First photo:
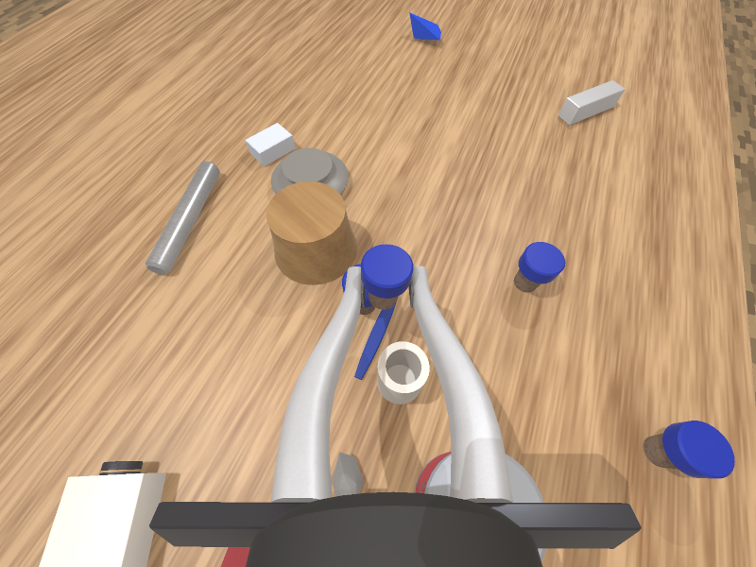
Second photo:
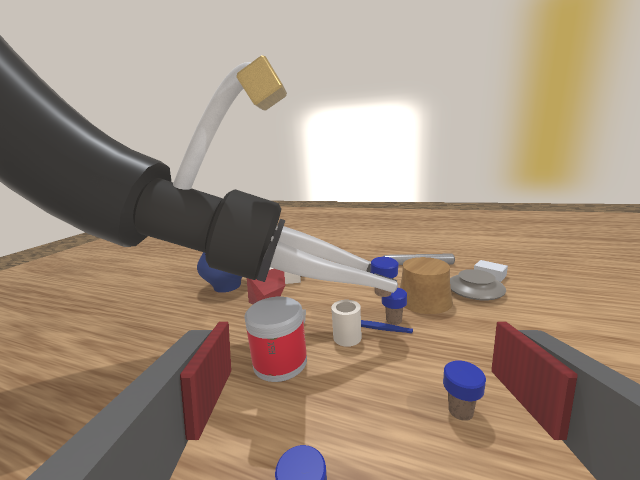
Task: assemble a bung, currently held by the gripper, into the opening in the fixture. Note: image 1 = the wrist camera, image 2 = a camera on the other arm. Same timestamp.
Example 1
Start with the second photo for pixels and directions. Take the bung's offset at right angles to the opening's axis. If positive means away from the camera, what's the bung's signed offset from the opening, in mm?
+16 mm

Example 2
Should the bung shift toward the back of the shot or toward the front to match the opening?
Toward the front

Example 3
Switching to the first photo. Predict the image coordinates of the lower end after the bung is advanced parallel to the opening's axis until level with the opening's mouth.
(382, 301)

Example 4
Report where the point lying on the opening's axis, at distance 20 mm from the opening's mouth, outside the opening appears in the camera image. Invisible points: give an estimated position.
(406, 354)

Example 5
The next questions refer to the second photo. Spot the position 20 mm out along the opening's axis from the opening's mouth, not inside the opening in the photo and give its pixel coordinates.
(344, 287)

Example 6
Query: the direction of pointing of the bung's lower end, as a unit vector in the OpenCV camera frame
[0.03, 0.93, 0.36]

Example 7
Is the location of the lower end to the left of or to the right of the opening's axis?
right

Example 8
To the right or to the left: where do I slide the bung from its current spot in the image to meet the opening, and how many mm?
To the left, 34 mm

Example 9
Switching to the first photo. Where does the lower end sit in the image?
(383, 296)

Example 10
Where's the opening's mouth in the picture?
(403, 366)

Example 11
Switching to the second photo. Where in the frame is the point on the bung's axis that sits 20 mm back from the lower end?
(384, 273)

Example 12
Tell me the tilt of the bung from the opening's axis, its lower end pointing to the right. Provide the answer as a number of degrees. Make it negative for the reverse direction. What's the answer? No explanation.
-3

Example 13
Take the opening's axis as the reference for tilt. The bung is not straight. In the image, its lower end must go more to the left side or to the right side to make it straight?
right

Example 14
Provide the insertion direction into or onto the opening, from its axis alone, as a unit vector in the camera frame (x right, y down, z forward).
[0.07, 0.95, 0.32]

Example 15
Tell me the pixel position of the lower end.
(383, 292)

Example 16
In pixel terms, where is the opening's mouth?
(345, 306)

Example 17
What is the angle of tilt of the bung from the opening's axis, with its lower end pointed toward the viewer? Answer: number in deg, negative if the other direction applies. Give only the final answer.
-2

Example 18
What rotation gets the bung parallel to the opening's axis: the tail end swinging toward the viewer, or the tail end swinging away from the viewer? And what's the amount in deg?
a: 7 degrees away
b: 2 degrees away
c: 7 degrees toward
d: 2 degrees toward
b

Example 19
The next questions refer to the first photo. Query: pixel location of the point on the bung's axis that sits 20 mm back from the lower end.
(385, 277)

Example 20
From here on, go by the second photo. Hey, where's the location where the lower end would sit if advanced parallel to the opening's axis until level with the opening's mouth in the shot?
(383, 298)

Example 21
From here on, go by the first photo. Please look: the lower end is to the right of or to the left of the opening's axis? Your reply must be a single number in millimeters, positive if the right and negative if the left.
-15

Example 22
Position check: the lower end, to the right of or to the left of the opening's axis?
left
